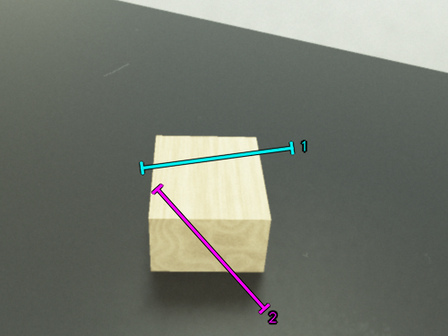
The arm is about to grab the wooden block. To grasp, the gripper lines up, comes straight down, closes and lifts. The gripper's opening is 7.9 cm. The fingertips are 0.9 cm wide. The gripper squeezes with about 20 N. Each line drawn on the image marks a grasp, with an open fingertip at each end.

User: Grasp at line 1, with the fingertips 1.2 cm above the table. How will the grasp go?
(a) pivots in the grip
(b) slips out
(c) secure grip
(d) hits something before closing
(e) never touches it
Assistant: b
